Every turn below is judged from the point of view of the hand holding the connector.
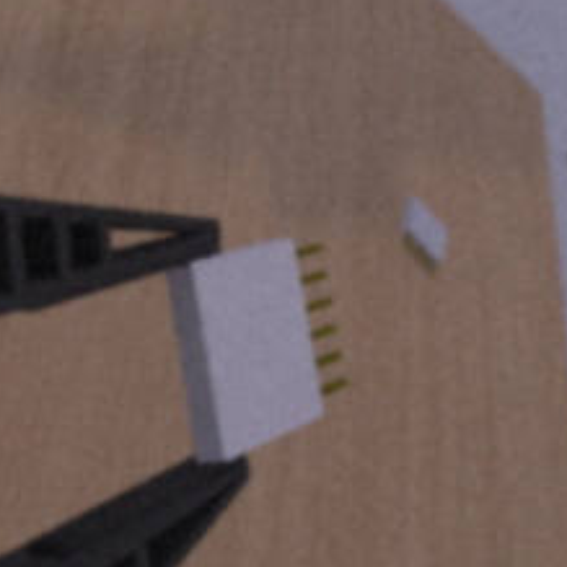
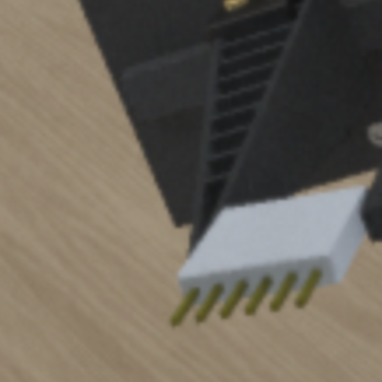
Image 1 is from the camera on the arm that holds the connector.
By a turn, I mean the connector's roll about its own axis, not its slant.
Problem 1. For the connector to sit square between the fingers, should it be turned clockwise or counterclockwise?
Clockwise
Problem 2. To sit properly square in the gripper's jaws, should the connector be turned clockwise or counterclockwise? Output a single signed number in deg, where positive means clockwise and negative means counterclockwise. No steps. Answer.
6
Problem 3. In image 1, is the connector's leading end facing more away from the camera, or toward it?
Away
